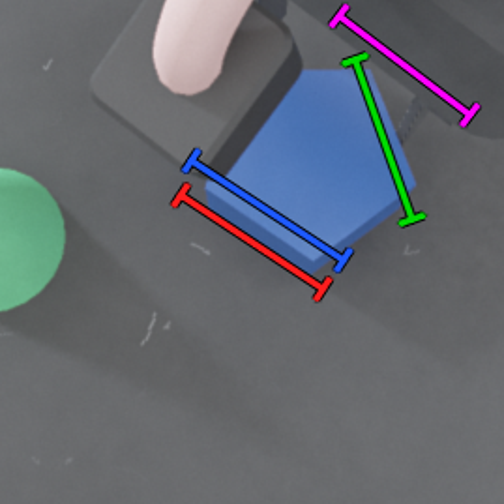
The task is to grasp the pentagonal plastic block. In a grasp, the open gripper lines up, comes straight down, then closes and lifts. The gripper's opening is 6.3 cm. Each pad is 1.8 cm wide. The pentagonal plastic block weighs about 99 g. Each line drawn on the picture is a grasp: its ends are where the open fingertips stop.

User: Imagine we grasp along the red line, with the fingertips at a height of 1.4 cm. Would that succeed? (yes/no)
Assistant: yes
